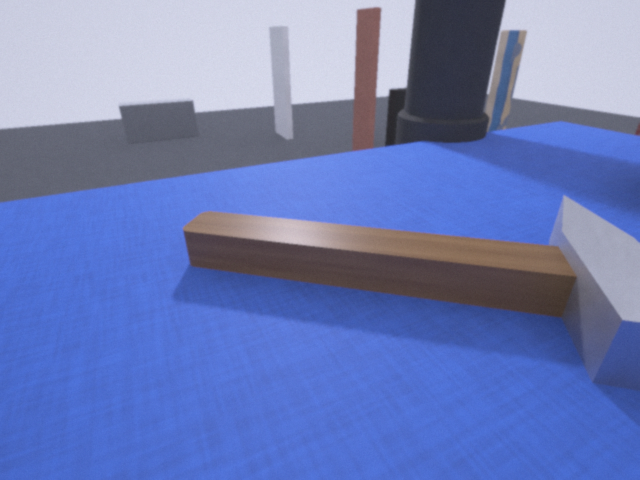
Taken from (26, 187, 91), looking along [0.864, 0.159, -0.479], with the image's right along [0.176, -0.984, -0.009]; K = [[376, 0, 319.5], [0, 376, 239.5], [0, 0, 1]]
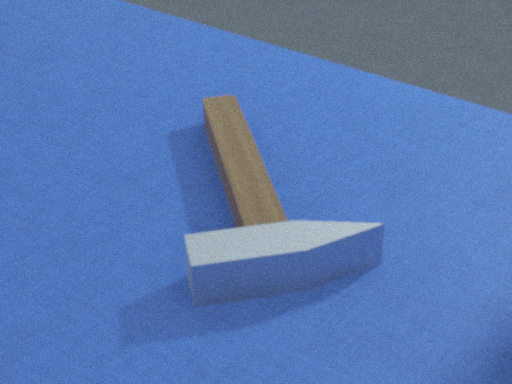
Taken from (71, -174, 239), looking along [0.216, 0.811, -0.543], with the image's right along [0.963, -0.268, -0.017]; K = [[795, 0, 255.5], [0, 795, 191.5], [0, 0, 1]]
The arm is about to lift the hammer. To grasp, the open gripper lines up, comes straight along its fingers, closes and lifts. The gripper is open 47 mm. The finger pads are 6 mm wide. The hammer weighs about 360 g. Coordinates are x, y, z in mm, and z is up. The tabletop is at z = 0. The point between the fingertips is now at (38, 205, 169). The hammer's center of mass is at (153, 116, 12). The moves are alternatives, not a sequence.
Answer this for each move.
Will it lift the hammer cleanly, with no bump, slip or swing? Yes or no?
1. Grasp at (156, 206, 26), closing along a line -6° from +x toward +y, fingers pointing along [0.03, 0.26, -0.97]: No
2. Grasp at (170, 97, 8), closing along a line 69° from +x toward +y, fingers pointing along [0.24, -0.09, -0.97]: Yes
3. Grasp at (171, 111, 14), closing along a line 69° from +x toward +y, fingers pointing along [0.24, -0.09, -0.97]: Yes
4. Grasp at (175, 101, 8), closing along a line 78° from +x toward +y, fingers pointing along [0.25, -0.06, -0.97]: Yes
